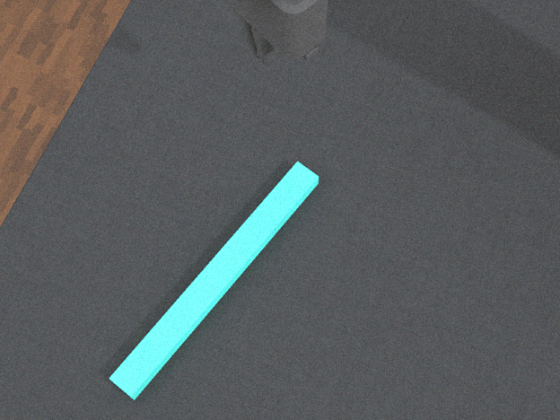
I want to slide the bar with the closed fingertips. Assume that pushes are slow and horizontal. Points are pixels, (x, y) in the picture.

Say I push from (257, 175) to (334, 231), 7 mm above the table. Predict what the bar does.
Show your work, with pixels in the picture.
In the picture, it goes mostly right.
The center of mass is at (219, 275).
The push's line passes above the center of mass.
Pushing right, above the center of mass, turns it clockwise.
Answer: It slides, and turns clockwise by about 25° (seen from above).
